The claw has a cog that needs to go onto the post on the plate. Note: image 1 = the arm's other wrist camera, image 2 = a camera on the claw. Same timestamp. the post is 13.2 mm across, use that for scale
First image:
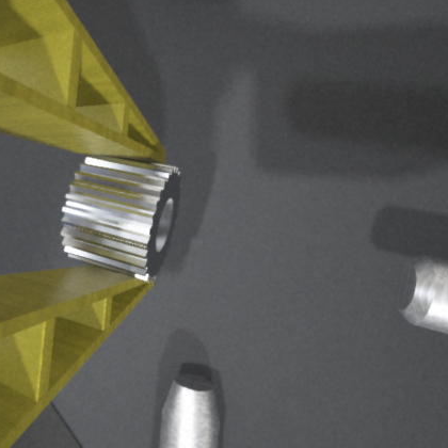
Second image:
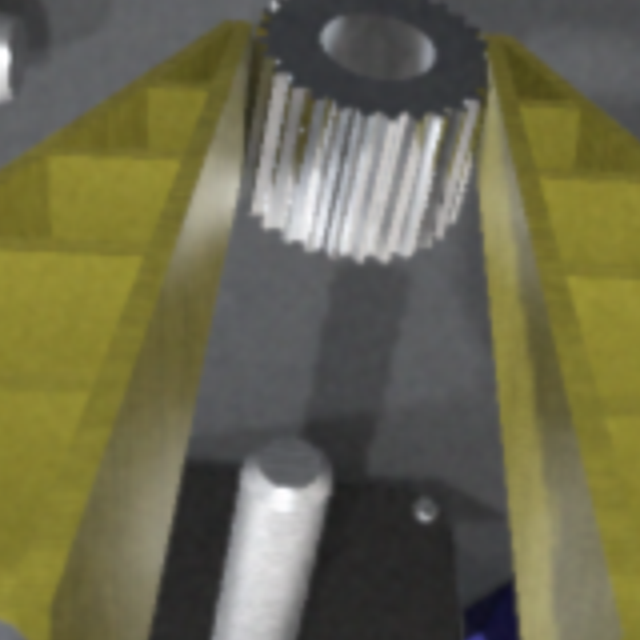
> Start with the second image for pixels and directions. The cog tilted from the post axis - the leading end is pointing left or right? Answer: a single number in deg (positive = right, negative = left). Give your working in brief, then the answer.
Leading end at (348, 180)
20 mm back along its center line: (375, 57)
If it were straight, that would be at (373, 56)
The difference has a component of 2.0 px right
At about 8.09 px/mm, that's 2.0 / 8.09 = 0.2 mm
Its back end leans asin(0.2 / 20) = 1° that way, so its leading end points left
So: -1
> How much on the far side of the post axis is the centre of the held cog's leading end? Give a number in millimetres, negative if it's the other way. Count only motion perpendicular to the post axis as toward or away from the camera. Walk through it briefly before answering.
The second image: leading end at (348, 180), post at (289, 463)
The first image: leading end at (164, 225), post at (404, 286)
Let g be the gap along the axis, d the offset away from the second image's camera, and s the offset to the right in the second image
s ≈ 0.0 mm
In the second image it looks 35.5 mm out along the axis: 0.63 g + 0.77 d = 35.5
In the first image it looks 48.2 mm out along the axis: 0.94 g + 0.33 d - 0.05 s = 48.2
Solving: g = 49.2 mm, d = 5.8 mm
So: +5.8
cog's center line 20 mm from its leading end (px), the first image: (94, 207)
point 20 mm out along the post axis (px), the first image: (290, 259)
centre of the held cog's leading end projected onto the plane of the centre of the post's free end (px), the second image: (296, 433)
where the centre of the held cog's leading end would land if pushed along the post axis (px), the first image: (394, 278)
